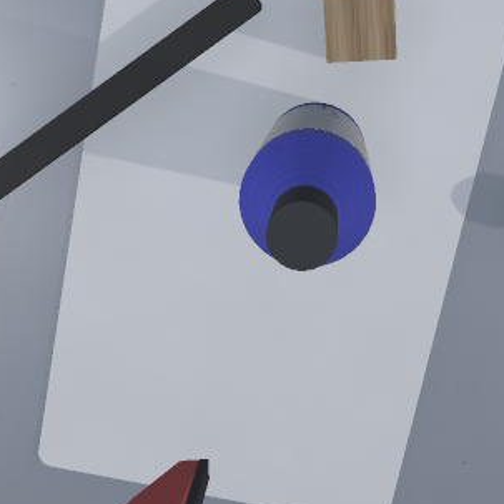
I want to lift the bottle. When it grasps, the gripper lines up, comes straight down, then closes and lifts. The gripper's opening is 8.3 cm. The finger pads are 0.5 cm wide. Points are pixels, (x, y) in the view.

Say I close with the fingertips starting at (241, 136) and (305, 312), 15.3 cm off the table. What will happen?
It slips out as the fingers close.
